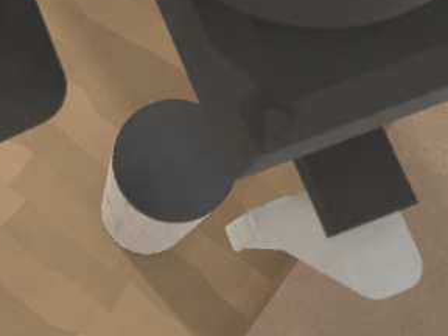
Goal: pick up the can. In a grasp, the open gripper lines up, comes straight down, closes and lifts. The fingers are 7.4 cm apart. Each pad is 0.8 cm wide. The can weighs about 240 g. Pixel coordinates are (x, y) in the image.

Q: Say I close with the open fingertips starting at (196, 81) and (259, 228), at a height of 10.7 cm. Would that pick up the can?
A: No
